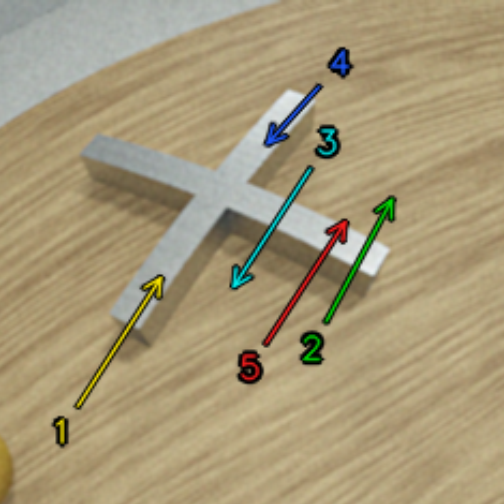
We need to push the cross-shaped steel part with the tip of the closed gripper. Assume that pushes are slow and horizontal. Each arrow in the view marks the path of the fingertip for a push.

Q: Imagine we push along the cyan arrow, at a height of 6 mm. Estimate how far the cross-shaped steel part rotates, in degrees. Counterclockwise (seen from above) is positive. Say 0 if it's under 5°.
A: -38
